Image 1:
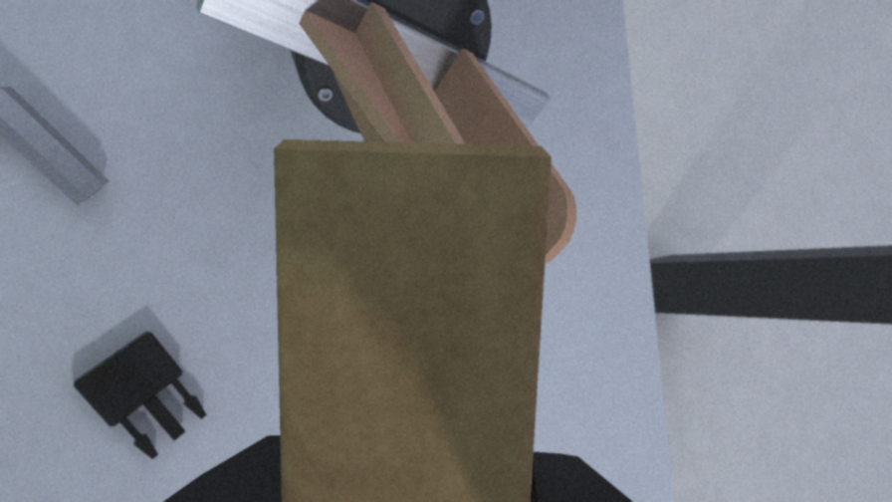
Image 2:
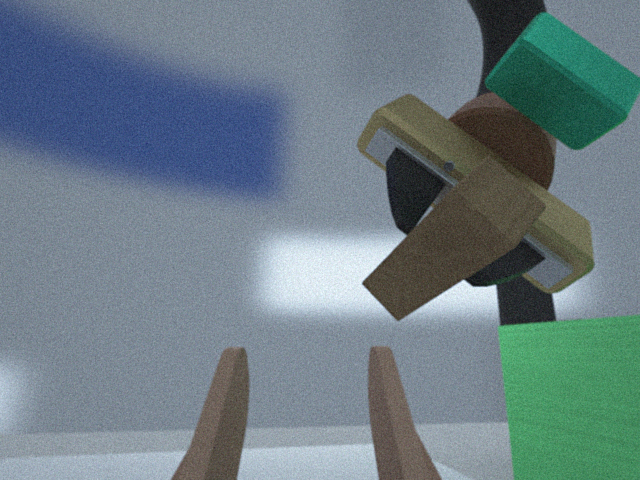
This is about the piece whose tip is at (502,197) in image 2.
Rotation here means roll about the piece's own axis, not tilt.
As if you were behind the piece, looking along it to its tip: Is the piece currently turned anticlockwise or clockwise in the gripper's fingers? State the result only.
Anticlockwise

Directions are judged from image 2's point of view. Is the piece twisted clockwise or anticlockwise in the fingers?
Clockwise
